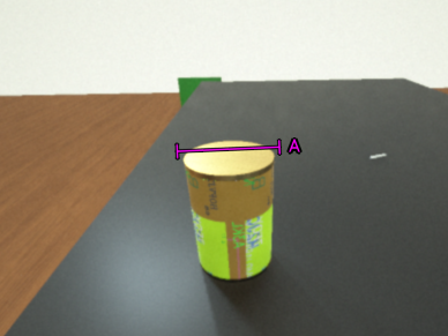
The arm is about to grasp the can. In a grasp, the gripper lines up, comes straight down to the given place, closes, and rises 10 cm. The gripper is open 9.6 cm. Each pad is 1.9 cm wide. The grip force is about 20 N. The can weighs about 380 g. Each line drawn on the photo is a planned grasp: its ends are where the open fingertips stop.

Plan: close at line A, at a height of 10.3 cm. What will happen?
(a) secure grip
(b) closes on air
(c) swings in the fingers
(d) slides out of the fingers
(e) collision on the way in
d
